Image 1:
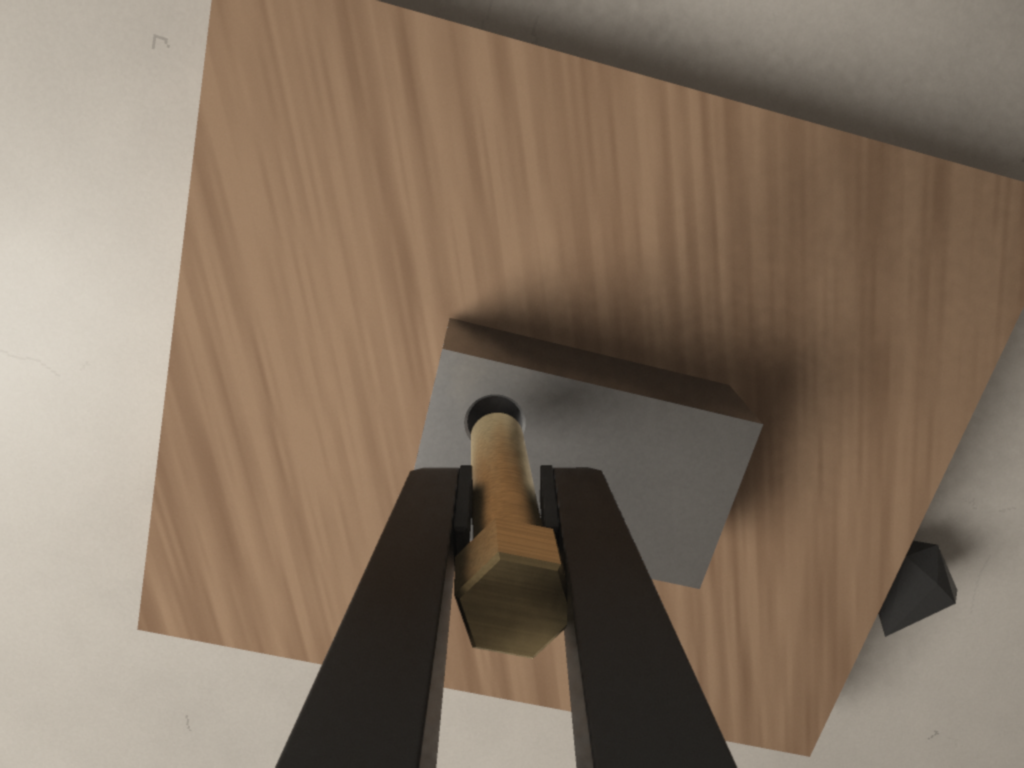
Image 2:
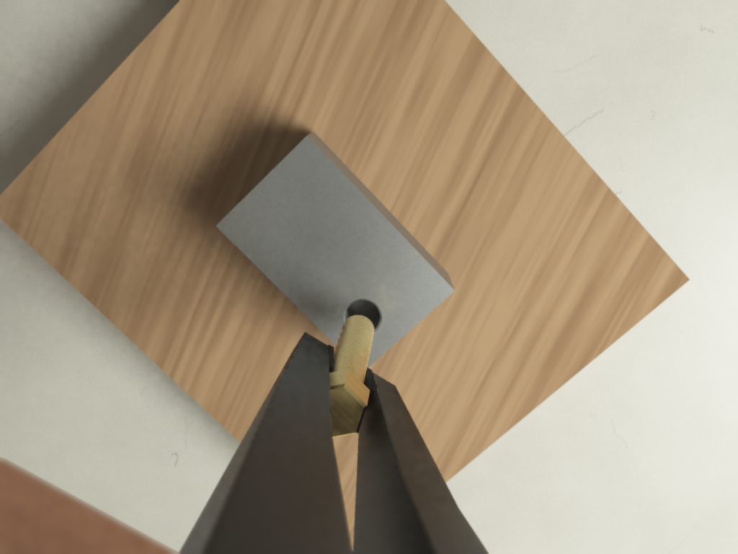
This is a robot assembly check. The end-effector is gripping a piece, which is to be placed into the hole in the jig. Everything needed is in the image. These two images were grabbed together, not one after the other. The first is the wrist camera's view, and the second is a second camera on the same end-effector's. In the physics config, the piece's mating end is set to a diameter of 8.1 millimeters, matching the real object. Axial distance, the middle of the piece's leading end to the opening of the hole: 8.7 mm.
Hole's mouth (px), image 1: (494, 423)
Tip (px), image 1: (497, 437)
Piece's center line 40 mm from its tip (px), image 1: (512, 570)
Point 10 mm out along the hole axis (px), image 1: (494, 448)
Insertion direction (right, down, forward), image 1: [-0.03, -0.32, 0.95]
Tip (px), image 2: (358, 330)
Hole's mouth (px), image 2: (362, 317)
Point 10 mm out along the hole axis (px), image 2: (361, 329)
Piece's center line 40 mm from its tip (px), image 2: (340, 396)
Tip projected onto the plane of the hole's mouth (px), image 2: (359, 320)
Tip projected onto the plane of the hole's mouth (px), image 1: (497, 417)
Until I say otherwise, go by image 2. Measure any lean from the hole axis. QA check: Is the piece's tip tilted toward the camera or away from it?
The tip is tilted 2° toward the camera.
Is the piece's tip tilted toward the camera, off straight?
Yes.
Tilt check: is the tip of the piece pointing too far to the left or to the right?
right
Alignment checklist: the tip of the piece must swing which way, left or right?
left
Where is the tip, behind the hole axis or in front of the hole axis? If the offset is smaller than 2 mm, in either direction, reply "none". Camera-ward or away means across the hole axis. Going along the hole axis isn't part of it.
none
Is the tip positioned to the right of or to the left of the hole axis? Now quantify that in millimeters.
Left, 0.8 mm
